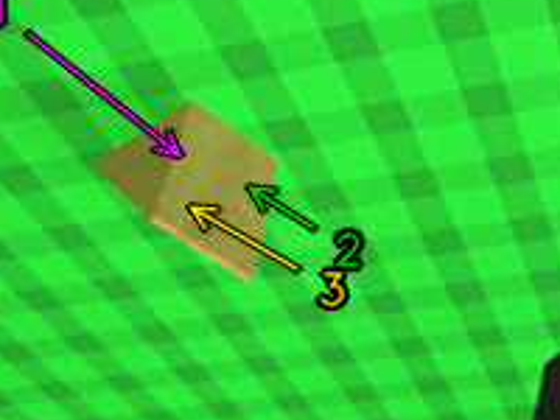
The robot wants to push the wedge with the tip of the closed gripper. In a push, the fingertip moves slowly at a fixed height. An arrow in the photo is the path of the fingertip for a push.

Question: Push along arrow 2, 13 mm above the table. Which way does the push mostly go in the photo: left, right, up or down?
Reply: left

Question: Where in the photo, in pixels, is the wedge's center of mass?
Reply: (190, 190)

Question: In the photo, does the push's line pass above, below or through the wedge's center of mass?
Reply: Above it

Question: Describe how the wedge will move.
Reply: It slides, and turns counterclockwise by about 25° (seen from above).
